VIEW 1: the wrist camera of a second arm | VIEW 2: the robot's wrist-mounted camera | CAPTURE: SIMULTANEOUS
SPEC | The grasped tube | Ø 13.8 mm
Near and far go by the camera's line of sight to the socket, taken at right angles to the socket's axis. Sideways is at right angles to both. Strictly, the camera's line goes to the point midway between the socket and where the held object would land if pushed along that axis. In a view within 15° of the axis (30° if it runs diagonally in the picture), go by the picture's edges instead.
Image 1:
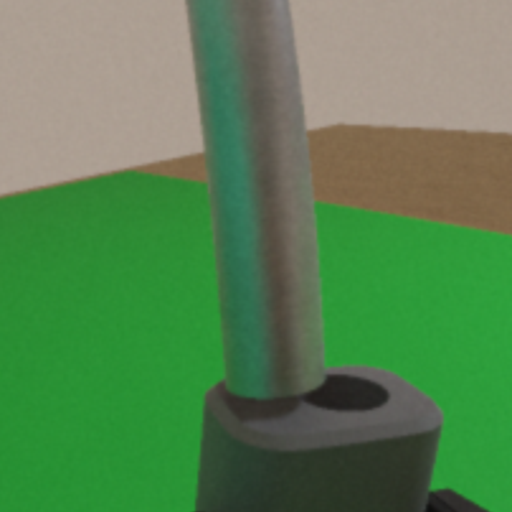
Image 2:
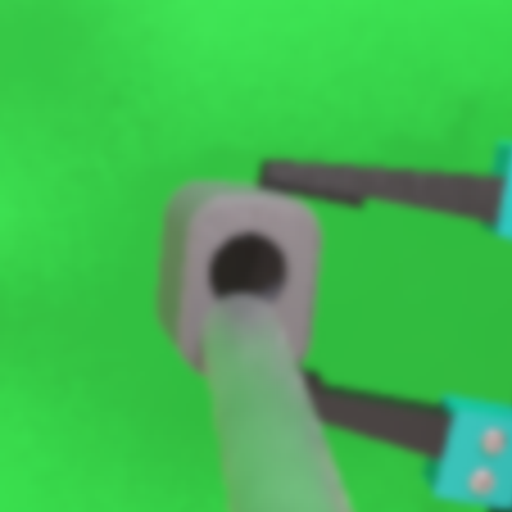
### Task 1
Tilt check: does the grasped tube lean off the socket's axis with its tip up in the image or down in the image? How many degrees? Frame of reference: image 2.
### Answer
Up, 6°
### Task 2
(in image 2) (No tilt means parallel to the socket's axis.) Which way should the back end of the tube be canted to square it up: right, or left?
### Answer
It should be canted right.
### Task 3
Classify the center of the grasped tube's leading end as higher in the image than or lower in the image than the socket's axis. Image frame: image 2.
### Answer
Lower
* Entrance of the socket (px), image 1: [341, 391]
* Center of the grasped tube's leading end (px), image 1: [275, 380]
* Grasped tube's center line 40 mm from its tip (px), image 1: [248, 82]
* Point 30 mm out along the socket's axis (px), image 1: [360, 176]
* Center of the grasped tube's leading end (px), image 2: [240, 333]
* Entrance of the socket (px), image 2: [248, 272]
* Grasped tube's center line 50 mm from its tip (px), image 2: [271, 446]
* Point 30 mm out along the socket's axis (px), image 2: [288, 302]
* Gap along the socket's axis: 2 mm
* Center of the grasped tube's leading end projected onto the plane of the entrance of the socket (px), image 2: [238, 331]
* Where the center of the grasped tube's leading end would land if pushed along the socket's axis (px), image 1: [273, 396]
